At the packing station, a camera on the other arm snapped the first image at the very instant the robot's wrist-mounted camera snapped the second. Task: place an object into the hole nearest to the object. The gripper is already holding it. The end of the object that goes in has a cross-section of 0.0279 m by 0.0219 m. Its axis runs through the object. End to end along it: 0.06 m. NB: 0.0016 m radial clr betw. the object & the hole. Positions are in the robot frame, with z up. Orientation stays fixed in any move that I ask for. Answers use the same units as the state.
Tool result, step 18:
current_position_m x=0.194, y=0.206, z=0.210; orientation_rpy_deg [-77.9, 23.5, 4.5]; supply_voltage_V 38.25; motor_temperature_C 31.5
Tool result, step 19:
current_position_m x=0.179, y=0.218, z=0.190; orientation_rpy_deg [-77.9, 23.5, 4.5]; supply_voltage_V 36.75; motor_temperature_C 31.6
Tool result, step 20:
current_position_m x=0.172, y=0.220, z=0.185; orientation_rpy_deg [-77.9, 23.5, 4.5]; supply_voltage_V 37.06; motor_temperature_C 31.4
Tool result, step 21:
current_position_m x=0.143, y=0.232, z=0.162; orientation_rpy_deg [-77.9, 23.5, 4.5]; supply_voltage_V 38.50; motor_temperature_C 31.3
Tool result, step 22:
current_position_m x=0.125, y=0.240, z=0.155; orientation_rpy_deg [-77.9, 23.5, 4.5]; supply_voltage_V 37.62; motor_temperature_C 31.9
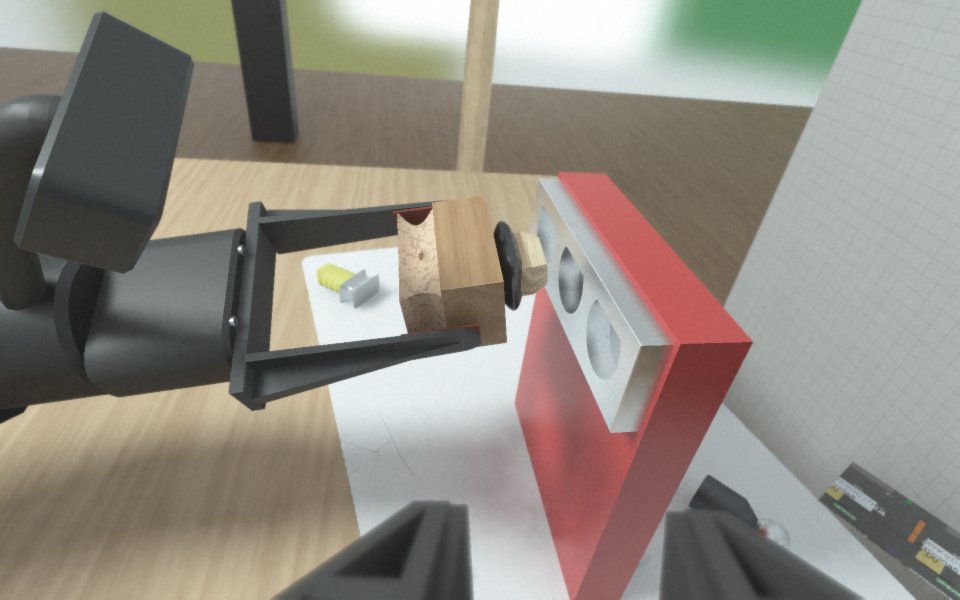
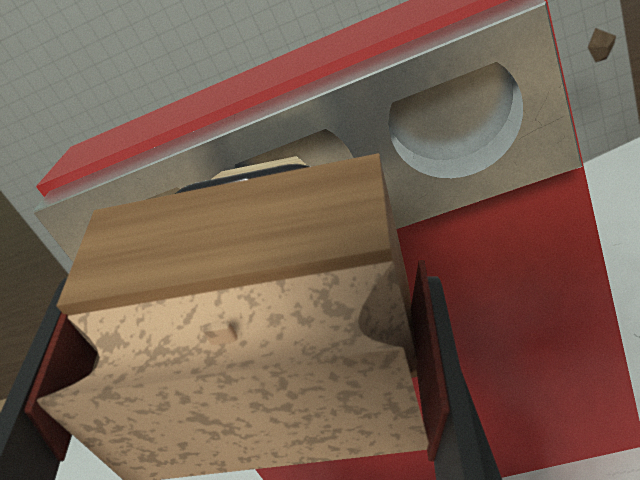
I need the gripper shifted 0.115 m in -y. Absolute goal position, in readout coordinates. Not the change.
x=0.125, y=0.125, z=0.155
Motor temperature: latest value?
31.9 C
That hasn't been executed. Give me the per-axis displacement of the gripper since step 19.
x=-0.054, y=0.022, z=-0.035
